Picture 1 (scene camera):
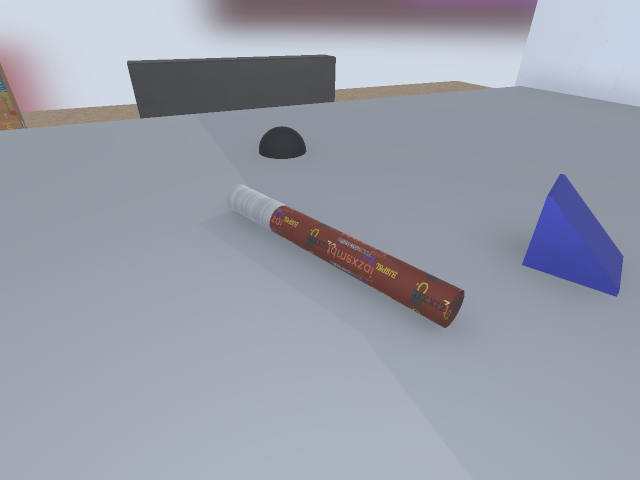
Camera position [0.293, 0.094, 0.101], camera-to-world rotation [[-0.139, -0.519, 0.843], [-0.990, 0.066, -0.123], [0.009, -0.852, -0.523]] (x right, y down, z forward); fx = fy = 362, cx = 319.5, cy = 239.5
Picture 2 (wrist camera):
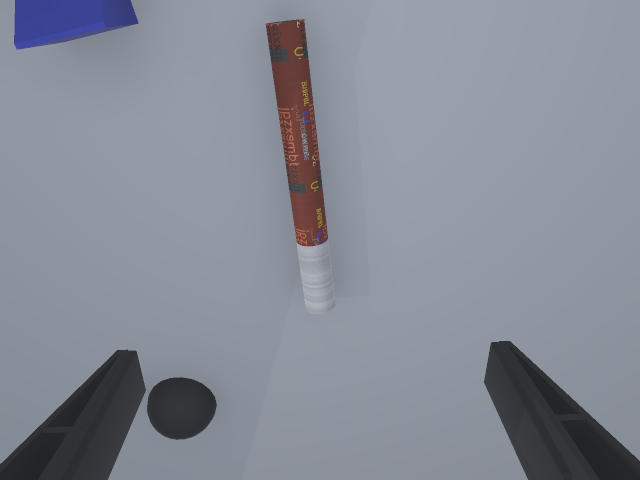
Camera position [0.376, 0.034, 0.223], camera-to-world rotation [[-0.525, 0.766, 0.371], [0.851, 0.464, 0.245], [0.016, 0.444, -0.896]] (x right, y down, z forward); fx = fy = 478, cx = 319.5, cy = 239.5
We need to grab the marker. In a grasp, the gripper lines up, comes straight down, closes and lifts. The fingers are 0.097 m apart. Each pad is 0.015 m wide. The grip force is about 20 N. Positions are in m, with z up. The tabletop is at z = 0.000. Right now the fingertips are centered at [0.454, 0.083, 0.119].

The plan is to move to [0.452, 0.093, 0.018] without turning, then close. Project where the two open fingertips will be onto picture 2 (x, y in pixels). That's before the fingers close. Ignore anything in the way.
[230, 230] and [435, 225]

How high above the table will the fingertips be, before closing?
0.018 m

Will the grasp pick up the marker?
No

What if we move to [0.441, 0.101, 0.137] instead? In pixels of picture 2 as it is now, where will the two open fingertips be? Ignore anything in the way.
[207, 416] and [599, 407]

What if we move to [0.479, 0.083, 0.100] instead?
[130, 381] and [419, 375]
